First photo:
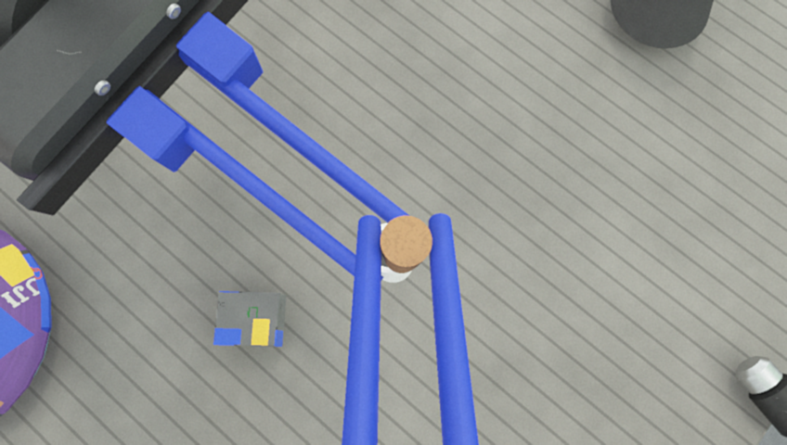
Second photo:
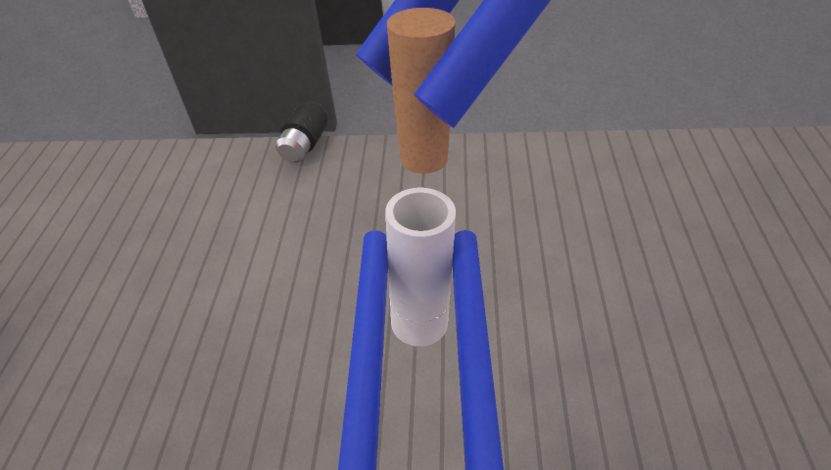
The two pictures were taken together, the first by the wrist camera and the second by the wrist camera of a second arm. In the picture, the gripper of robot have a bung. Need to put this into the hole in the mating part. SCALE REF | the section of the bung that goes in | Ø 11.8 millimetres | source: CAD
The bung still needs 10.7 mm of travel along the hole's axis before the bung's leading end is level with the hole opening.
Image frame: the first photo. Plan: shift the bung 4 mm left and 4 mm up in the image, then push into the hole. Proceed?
No. Tilt the bung's back end 3 deg left, pivoting on its leading end. Then make that move, and push it straight in.
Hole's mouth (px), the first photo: [389, 247]
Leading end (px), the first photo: [401, 256]
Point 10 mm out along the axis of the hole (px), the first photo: [388, 243]
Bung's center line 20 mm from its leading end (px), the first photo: [404, 247]
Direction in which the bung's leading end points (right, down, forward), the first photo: [-0.02, 0.18, 0.98]
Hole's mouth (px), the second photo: [420, 211]
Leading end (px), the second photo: [424, 159]
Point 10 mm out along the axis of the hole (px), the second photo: [420, 177]
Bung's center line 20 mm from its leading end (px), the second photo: [422, 77]
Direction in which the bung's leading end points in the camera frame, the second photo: [0.03, 0.72, 0.70]
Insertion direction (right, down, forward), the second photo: [0.00, 0.69, 0.72]
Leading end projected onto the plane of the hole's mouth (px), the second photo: [423, 195]
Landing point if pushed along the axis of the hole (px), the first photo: [401, 260]

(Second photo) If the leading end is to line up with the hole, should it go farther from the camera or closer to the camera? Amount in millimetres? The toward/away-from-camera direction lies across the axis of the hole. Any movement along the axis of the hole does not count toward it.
5 mm closer

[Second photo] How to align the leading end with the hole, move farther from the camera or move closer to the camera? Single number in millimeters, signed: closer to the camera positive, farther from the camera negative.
5
